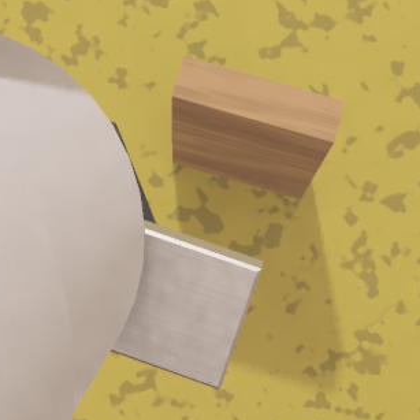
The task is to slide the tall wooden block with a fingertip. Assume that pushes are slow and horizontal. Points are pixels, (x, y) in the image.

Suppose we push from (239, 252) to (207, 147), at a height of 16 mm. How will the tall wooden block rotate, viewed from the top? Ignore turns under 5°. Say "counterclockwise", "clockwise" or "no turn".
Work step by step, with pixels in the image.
In the image, it goes mostly up.
The center of mass is at (248, 135). Projected to the push's height, it's at (243, 154).
The push's line passes left of the center of mass.
Pushing up, left of the center of mass, turns it clockwise.
Answer: clockwise
